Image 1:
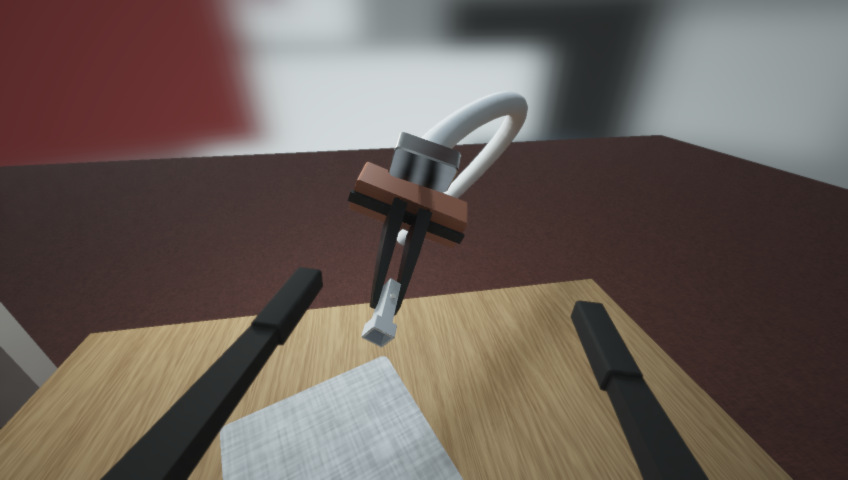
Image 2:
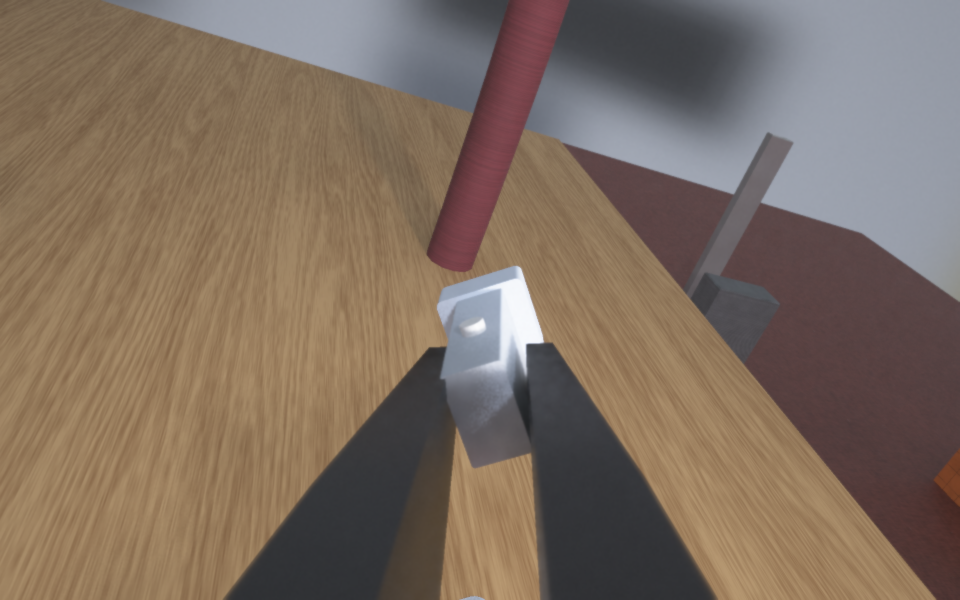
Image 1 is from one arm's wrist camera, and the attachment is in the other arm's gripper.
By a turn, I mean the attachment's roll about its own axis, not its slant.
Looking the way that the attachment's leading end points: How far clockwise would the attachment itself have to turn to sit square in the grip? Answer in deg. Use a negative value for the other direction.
15.1

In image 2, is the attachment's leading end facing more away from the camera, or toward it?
away
